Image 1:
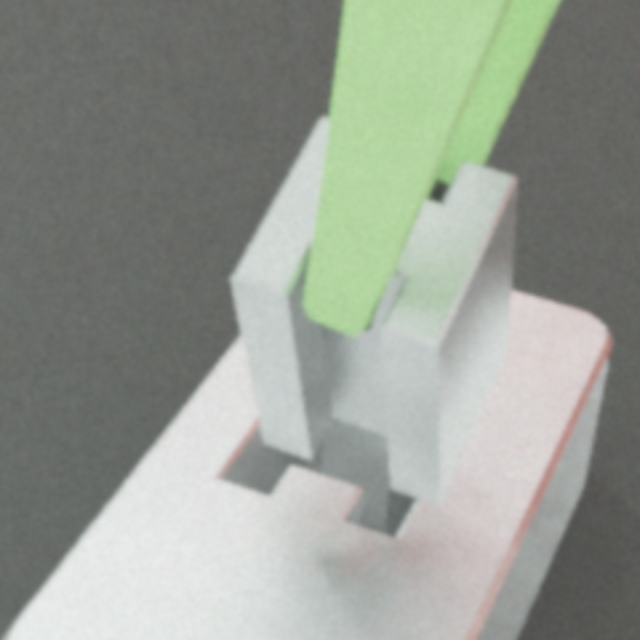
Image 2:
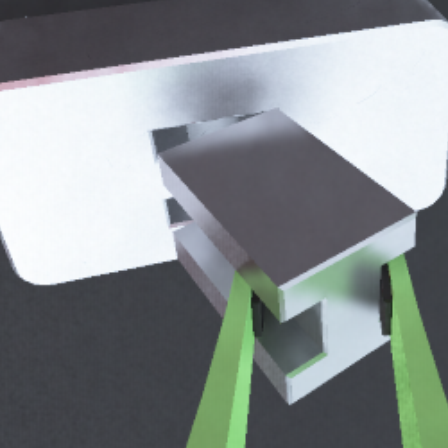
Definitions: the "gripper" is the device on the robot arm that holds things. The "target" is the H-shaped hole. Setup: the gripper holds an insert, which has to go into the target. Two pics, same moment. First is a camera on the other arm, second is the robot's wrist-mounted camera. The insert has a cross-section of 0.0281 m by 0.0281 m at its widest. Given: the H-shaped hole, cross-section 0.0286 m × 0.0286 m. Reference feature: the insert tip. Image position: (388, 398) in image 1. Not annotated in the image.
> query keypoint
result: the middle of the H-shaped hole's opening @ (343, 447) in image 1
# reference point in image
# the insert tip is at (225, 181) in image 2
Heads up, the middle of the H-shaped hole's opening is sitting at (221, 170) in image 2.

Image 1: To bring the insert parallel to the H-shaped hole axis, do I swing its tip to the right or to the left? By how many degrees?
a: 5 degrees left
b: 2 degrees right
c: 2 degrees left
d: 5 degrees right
a

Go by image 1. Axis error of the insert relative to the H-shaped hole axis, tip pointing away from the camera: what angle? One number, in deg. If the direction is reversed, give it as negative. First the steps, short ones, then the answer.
If it were straight, the insert would be seen about 50° from end-on
It's seen about 29° from end-on
Its rear end leans 50 - 29 = 21° nearer to the camera, so its tip points further from the camera
=> 21

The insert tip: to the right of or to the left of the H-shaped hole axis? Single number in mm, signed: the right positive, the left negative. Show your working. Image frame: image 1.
Tip at (388, 398), H-shaped hole at (343, 447)
Gap along the axis ≈ 12.4 mm
Pushed straight in, it lands at (382, 459)
Its miss has a component of 39.7 px to the right
Scale that way ≈ 6.43 px/mm
Offset = 39.7 / 6.43 = 6.2 mm
=> 6.2

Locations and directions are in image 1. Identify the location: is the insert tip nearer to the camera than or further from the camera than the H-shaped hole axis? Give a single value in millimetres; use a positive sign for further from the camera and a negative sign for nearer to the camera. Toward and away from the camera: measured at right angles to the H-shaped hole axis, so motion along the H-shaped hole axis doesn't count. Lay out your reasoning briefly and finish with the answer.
Image 1: tip at (388, 398), H-shaped hole at (343, 447)
Image 2: tip at (225, 181), H-shaped hole at (221, 170)
Let g be the gap along the axis, d the offset away from image 1's camera, and s the offset to the right in image 1
s ≈ 6.2 mm
In image 1 it looks 7.9 mm out along the axis: 0.75 g + 0.66 d - 0.01 s = 7.9
In image 2 it looks 0.3 mm across the axis (right is positive): -0.96 d - 0.27 s = 0.3
Solving: g = 12.4 mm, d = -2.1 mm
=> -2.1
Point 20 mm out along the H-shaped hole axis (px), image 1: (351, 347)
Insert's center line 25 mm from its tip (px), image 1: (382, 309)
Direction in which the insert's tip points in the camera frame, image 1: [0.00, 0.55, 0.84]
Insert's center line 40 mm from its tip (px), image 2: (335, 292)
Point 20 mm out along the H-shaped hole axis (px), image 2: (233, 226)
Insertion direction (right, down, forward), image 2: [-0.24, -0.52, 0.82]
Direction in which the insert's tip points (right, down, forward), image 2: [-0.58, -0.39, 0.72]
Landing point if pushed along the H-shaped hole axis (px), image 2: (218, 149)
